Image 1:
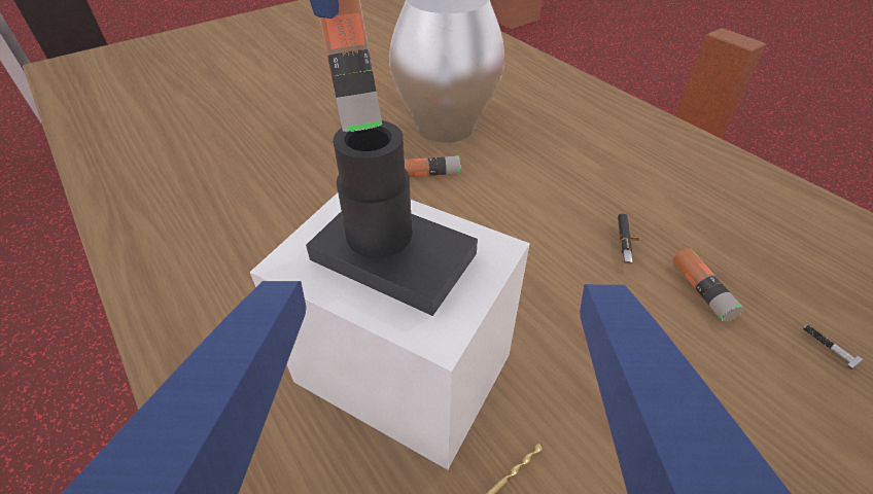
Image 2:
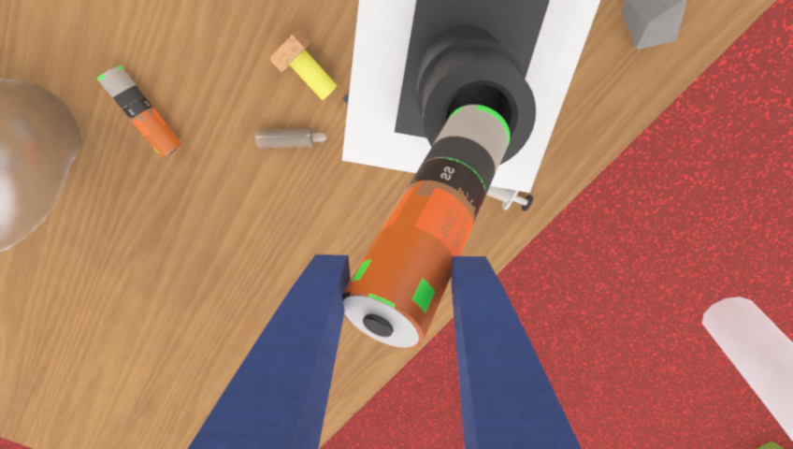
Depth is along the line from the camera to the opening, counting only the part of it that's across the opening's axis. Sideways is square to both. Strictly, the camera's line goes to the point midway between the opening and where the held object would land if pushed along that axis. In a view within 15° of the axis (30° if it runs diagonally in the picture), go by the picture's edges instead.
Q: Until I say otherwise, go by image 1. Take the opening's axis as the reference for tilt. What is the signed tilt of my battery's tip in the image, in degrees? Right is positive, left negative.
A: 4°
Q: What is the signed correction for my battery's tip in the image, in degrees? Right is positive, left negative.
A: -4°
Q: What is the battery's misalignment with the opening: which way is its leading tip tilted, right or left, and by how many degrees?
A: Right, 4 degrees
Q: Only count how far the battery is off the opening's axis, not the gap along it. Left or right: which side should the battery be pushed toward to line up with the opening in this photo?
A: right
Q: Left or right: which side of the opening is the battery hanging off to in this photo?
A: left
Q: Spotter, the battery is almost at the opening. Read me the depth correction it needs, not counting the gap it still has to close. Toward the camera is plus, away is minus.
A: +1.8 mm
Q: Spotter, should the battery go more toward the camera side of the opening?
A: Yes
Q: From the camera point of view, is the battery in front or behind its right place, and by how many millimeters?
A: Behind, 1.8 mm
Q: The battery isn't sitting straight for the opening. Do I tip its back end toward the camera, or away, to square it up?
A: Toward
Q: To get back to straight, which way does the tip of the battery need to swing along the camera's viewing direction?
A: Away from the camera
